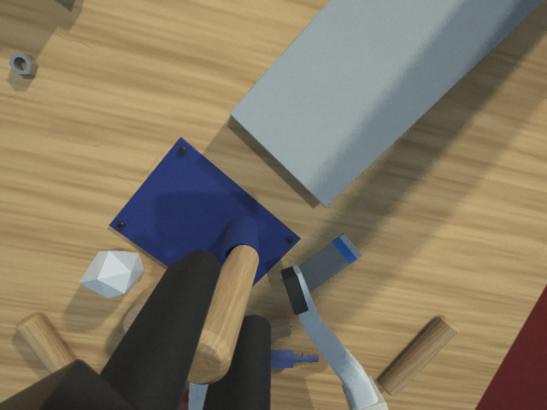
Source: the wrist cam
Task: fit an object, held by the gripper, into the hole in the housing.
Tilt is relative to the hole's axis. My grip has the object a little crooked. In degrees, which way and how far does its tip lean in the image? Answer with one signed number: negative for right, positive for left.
-7°
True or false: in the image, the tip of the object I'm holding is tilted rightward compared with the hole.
True
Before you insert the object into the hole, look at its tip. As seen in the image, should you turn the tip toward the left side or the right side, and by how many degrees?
The left side, 7 degrees
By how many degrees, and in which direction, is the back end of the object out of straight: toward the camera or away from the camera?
9°, toward the camera
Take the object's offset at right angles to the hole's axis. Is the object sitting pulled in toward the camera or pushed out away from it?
Pulled in toward the camera, 3 mm.
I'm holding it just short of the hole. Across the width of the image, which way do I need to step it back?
To the left.
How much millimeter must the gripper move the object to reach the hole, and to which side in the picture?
2 mm to the left
